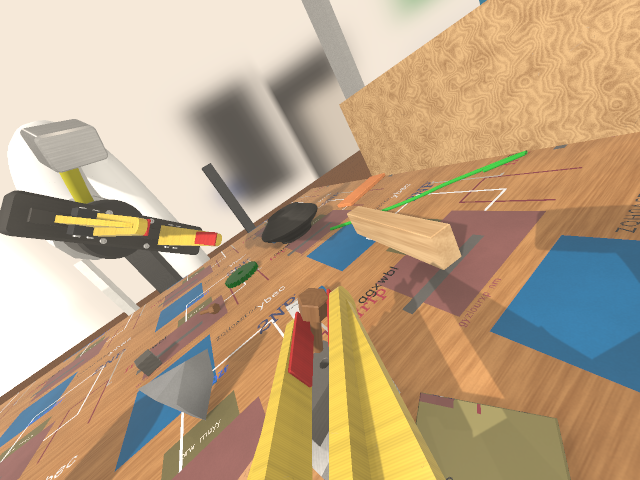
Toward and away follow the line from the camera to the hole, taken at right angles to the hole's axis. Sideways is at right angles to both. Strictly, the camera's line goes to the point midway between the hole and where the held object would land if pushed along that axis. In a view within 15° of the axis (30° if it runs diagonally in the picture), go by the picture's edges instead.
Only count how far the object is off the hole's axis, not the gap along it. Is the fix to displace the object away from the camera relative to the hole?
No

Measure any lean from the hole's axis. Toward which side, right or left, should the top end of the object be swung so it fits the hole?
left

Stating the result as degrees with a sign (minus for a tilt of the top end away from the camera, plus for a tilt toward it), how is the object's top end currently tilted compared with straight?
+16°

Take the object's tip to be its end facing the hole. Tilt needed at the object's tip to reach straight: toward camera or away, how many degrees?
Toward, 16°

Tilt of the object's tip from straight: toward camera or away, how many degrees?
Away, 16°
